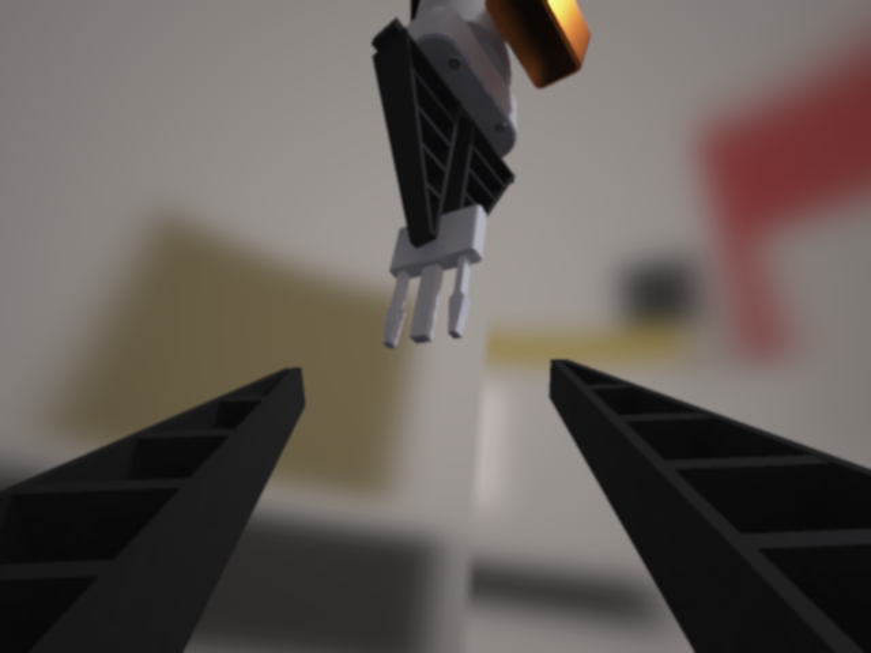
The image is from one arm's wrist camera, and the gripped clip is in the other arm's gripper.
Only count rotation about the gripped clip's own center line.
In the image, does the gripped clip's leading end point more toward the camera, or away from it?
Toward
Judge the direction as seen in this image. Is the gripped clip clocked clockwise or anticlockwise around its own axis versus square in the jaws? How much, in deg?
9 degrees clockwise
